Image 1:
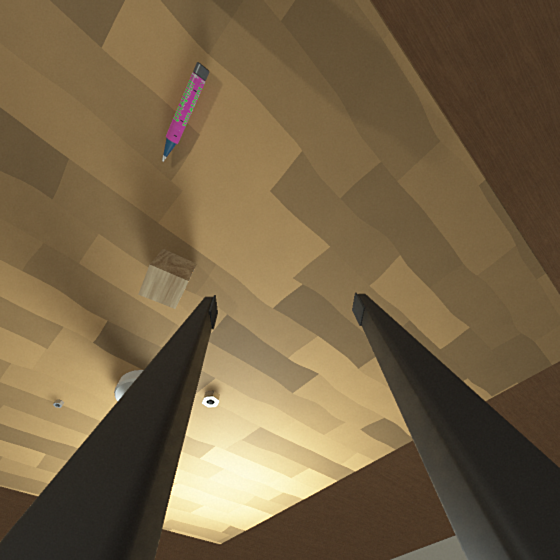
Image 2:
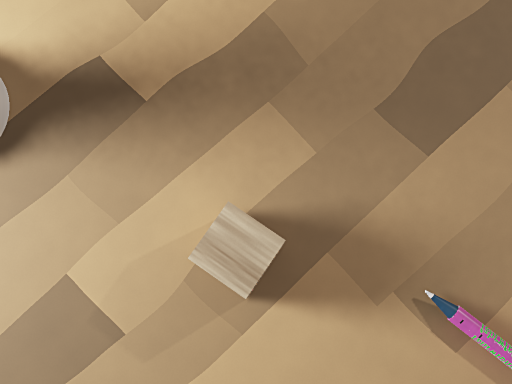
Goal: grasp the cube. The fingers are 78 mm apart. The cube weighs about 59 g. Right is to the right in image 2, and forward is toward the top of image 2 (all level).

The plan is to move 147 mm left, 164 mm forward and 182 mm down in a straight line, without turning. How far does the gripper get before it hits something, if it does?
All the way
